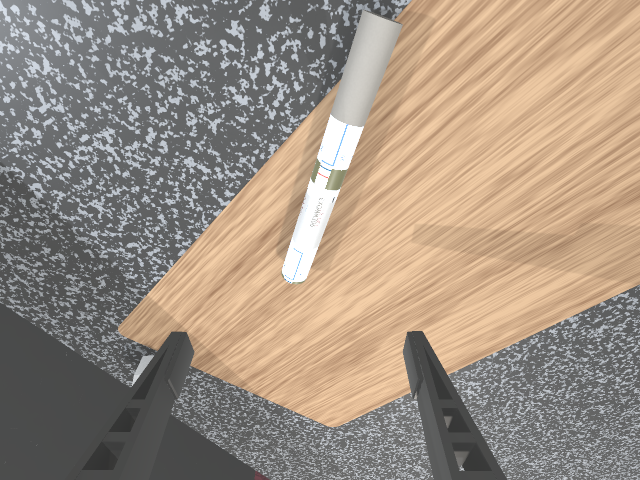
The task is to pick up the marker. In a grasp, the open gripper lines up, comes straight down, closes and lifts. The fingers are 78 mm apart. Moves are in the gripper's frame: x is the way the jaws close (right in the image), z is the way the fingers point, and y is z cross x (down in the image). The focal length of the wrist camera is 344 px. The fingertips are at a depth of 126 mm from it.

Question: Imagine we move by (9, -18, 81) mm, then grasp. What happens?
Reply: It's held firmly, and lifts cleanly.

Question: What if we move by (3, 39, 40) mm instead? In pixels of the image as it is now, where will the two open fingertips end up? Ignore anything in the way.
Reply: (236, 323) and (385, 323)

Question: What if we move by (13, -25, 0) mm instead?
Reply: (212, 293) and (456, 292)

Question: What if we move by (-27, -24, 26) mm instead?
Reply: (125, 246) and (328, 245)
